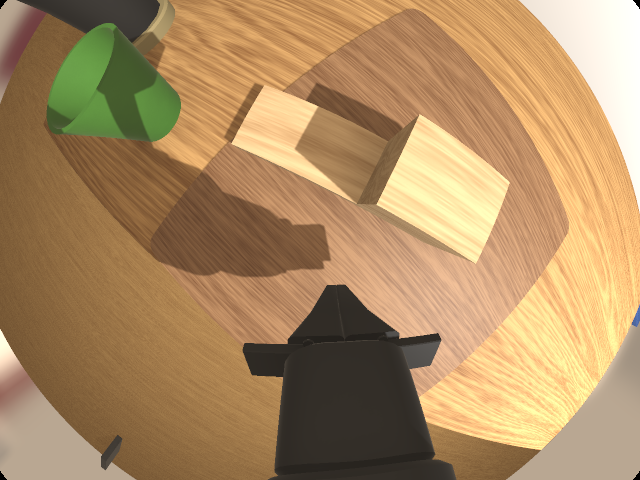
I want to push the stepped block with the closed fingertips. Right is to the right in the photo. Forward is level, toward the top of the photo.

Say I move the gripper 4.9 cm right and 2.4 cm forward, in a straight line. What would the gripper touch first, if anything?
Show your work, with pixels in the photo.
Path of the gripper's tip: (336, 287) to (405, 254)
Height above the table: 2.1 cm to 2.1 cm
Nothing is in the way.
Answer: Nothing
